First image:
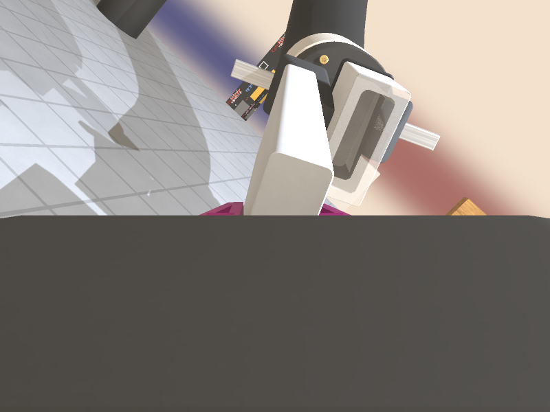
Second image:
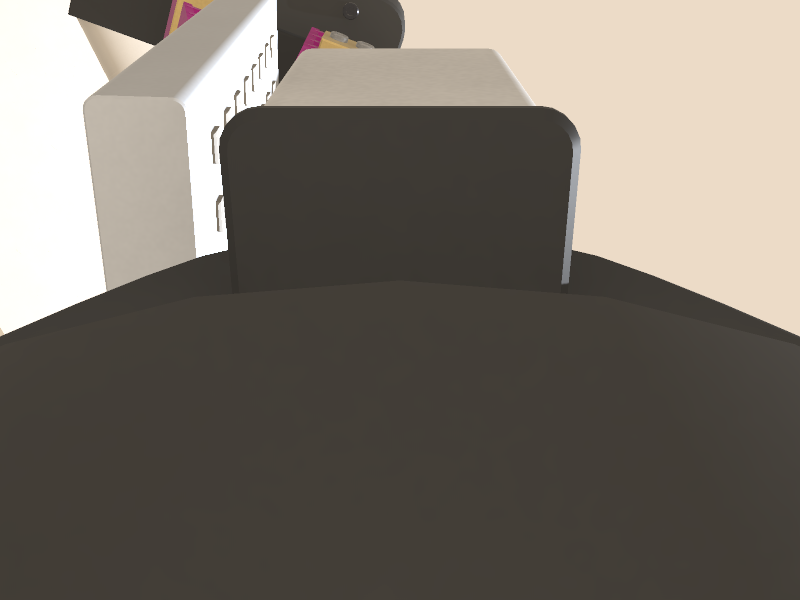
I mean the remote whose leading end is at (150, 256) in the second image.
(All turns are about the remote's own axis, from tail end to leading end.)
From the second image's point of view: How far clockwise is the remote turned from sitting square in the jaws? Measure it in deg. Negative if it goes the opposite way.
-18
